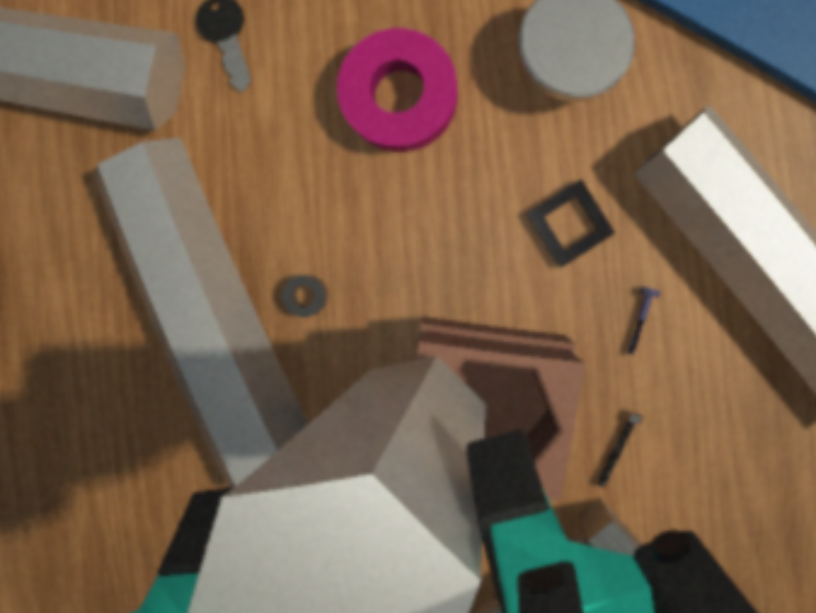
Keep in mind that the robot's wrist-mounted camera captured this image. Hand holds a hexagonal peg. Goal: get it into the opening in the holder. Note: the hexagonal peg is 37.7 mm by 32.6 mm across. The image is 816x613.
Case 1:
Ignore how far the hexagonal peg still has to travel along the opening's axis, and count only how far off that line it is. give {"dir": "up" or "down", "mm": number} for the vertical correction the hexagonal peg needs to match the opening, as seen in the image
{"dir": "down", "mm": 3}
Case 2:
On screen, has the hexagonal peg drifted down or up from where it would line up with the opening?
Up
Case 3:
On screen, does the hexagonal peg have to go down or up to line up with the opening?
Down
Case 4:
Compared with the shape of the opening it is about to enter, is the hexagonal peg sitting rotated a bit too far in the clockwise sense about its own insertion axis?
No
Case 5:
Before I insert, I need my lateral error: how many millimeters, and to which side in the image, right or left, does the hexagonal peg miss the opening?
20 mm, left
